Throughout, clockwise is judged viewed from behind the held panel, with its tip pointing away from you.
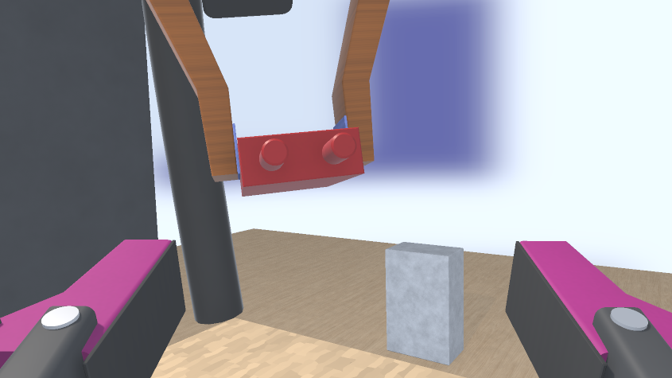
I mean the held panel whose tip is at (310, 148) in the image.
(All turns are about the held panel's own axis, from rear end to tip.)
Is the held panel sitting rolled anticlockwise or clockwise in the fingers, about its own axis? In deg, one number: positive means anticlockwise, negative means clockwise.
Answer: -1
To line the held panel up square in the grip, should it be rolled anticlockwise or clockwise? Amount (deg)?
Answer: Anticlockwise, 1 degree
